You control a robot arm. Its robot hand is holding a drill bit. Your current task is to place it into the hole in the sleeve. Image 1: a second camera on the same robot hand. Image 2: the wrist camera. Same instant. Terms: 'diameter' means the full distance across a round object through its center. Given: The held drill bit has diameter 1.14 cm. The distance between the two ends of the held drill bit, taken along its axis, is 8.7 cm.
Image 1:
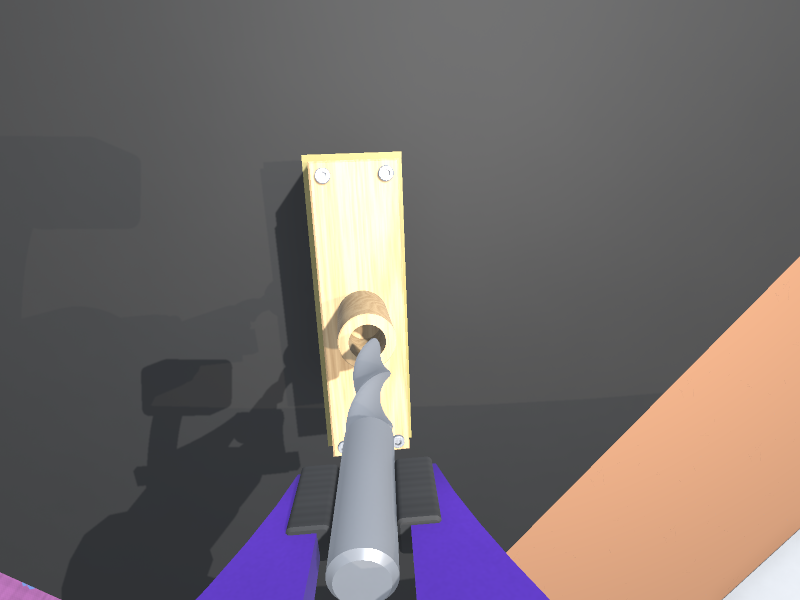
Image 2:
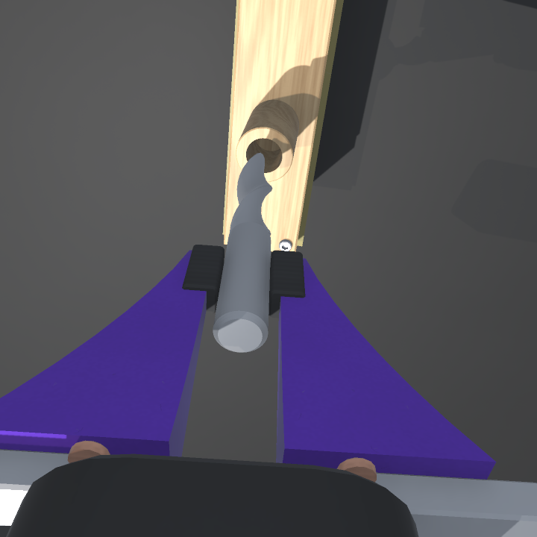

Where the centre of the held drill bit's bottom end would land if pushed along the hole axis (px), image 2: [260, 155]
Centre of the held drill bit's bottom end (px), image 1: [372, 353]
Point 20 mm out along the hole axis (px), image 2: [256, 179]
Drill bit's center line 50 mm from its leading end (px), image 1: [368, 442]
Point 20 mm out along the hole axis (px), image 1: [371, 364]
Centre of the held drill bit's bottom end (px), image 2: [256, 168]
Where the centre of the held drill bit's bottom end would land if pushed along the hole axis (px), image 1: [370, 341]

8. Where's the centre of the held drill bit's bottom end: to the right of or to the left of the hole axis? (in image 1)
Right

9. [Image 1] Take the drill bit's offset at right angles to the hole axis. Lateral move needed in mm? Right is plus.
-1.1 mm
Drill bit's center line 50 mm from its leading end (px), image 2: [249, 243]
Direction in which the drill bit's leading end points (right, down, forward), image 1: [-0.04, -0.29, 0.96]
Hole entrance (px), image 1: [367, 342]
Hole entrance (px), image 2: [264, 155]

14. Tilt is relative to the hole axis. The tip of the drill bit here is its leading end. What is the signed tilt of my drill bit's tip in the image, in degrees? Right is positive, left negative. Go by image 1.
6°

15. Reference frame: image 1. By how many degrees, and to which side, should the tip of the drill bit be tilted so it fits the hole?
6° to the left

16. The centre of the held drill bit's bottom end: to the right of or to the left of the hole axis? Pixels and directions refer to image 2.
Left
